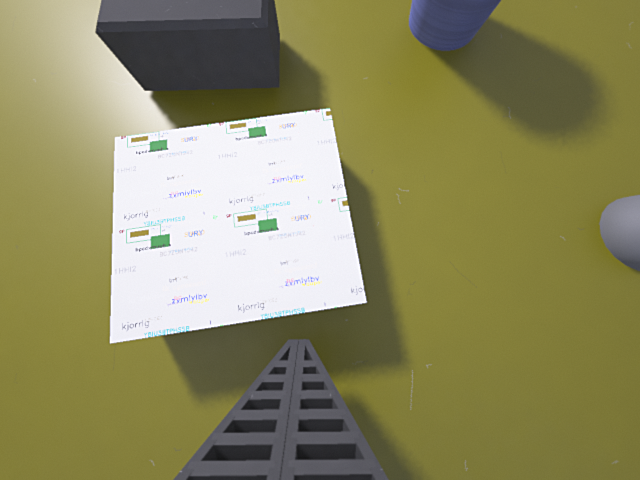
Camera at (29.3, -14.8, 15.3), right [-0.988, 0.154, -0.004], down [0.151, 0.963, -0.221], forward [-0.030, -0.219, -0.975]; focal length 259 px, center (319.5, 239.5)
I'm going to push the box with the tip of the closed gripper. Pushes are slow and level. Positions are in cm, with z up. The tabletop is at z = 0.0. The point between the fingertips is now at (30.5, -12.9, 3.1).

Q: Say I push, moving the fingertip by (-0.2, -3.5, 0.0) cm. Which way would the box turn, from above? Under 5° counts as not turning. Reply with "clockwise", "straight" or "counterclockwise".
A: counterclockwise

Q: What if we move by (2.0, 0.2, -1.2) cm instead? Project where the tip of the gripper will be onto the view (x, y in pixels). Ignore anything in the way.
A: (261, 353)

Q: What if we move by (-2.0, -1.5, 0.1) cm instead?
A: (339, 305)

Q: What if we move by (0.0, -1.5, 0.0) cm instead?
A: (294, 311)

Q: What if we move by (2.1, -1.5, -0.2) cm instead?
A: (249, 319)

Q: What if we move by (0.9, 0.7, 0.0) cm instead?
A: (281, 366)

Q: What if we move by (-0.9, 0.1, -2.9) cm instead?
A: (319, 336)
